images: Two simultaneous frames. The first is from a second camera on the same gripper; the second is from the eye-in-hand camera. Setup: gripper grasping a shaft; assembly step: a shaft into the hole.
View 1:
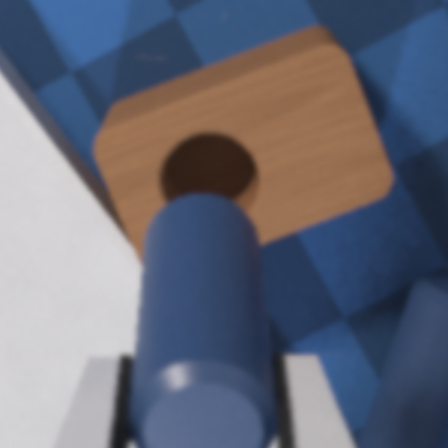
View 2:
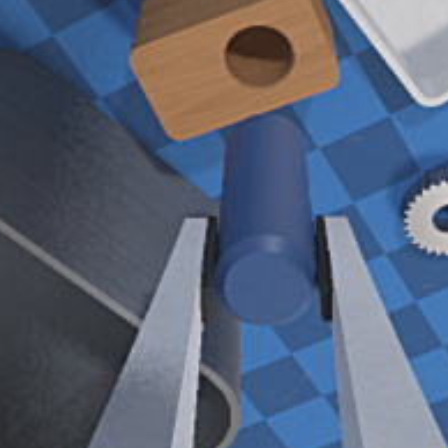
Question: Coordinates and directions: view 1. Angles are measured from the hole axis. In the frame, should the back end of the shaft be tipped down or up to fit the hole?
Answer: up

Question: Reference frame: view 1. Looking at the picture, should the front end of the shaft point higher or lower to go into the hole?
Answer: lower

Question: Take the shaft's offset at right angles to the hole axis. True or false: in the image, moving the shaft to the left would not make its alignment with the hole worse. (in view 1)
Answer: False

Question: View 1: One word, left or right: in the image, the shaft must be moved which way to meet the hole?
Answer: right
